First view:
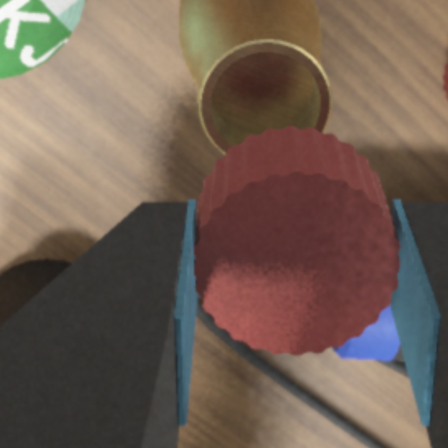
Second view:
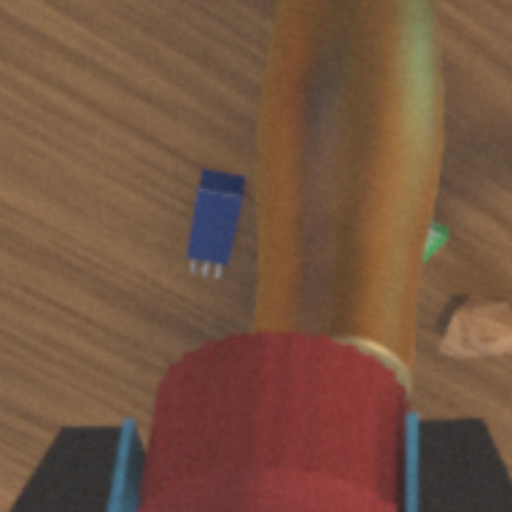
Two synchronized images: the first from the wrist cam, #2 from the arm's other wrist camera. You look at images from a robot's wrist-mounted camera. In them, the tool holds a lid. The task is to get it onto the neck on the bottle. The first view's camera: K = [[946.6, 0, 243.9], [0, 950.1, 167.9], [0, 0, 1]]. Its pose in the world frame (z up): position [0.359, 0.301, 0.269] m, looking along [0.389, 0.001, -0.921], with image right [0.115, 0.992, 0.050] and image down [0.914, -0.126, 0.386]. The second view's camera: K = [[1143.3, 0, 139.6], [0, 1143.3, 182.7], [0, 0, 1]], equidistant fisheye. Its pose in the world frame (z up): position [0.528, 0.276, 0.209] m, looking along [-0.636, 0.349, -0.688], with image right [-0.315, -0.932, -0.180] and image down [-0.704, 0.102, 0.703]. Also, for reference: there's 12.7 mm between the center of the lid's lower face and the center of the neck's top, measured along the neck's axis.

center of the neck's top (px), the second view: [328, 387]
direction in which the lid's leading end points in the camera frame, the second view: [0.13, -0.69, 0.71]
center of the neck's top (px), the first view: [265, 105]
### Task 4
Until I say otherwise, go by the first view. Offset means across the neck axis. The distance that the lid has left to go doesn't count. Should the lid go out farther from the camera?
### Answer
No
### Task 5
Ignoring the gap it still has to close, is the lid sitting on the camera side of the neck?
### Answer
No
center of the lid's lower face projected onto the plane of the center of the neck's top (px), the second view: [293, 323]
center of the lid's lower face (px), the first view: [291, 214]
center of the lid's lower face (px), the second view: [282, 410]
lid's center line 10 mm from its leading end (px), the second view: [276, 485]
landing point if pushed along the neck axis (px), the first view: [284, 181]
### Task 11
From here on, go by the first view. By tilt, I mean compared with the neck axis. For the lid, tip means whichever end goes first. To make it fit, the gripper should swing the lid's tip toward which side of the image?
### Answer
Left
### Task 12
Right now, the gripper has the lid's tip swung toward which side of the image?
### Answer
Right
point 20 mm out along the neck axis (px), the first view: [275, 151]
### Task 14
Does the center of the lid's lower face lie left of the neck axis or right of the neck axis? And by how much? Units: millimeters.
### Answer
0 mm
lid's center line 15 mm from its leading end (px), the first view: [296, 261]
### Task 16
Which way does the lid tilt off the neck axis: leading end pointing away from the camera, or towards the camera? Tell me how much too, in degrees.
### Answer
0°
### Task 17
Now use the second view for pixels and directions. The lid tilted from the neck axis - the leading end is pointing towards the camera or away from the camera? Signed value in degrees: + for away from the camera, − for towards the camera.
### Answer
1
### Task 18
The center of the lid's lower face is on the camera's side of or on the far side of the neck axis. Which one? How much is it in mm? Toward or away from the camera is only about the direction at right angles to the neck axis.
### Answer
camera's side, 13 mm
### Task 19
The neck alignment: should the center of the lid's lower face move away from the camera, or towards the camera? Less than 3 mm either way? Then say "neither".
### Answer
away
